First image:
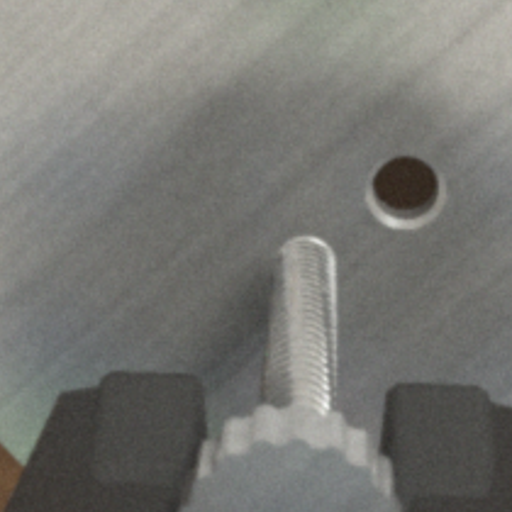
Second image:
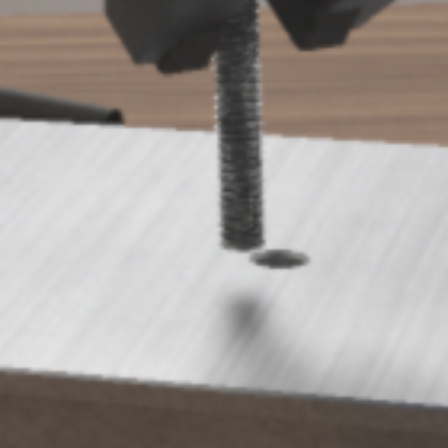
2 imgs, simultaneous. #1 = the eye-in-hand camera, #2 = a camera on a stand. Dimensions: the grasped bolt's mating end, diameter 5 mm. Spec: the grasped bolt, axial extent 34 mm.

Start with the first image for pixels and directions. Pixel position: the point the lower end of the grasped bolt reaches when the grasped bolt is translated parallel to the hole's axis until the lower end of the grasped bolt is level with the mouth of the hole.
[306, 243]
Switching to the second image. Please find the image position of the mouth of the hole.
[279, 259]
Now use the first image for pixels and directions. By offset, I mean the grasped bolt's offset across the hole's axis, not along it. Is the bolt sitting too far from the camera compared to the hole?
Yes
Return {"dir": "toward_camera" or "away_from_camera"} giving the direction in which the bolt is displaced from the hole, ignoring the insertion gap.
{"dir": "away_from_camera"}
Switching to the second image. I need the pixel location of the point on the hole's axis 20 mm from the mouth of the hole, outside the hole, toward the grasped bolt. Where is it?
[275, 75]
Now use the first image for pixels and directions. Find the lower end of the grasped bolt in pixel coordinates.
[305, 264]
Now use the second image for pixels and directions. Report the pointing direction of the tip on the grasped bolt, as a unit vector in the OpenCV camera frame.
[0.05, 0.99, 0.12]
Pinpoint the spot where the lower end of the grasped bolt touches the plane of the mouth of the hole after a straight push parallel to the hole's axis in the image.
[243, 283]
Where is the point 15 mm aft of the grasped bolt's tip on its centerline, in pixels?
[238, 105]
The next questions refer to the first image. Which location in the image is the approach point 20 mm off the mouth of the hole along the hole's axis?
[421, 304]
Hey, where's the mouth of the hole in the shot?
[405, 190]
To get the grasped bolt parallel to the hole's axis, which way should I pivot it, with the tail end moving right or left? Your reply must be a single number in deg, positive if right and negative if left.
0
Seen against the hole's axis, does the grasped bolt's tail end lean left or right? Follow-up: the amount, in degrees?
0 deg
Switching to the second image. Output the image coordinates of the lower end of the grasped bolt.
[242, 245]
